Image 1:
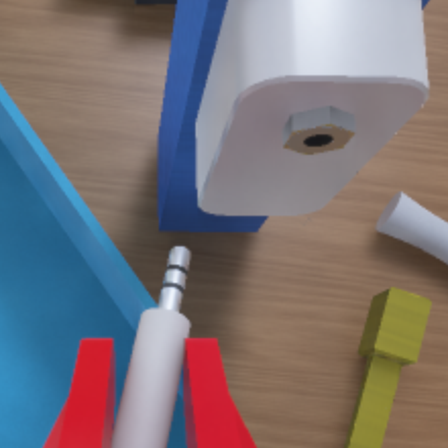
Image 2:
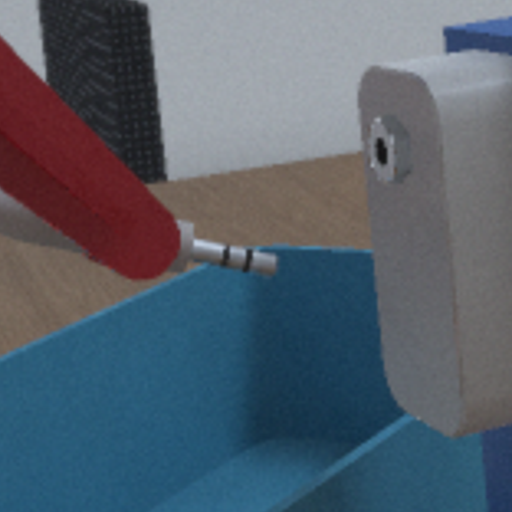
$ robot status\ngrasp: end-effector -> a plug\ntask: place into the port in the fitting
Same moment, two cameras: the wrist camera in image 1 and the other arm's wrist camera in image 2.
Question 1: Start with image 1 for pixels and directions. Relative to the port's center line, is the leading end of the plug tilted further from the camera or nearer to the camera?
further
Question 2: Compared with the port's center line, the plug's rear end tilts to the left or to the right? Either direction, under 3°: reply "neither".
left
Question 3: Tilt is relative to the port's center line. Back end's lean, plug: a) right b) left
b
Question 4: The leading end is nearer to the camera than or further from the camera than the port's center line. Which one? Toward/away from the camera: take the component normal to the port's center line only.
further
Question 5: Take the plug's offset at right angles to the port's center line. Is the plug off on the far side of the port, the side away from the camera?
Yes
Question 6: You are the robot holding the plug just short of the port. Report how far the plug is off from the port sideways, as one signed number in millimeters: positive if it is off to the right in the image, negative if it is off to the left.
-21 mm
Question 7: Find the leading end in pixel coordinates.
[181, 250]
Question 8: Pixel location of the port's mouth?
[318, 140]
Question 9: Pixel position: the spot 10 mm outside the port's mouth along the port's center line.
[321, 207]
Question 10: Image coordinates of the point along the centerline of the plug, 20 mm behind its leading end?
[158, 355]
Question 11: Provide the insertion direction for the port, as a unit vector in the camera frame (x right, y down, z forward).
[0.00, -0.99, 0.17]
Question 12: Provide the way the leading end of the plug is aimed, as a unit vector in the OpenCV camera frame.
[0.20, -0.85, 0.49]
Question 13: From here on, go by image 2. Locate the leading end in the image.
[275, 267]
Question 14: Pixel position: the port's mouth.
[381, 151]
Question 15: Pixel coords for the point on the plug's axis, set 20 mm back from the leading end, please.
[148, 240]
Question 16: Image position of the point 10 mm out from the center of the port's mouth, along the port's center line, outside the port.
[318, 162]
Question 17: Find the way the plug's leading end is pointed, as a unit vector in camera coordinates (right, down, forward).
[0.96, 0.22, 0.18]
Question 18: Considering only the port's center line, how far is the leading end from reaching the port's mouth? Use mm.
11 mm
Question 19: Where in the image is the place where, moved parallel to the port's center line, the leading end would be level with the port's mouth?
[342, 253]
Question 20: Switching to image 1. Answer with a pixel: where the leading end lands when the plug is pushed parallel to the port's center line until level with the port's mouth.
[180, 186]
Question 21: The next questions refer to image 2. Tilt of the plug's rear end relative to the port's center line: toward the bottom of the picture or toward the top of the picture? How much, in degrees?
22° up
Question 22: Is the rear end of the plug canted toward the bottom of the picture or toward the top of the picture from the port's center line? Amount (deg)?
22° up
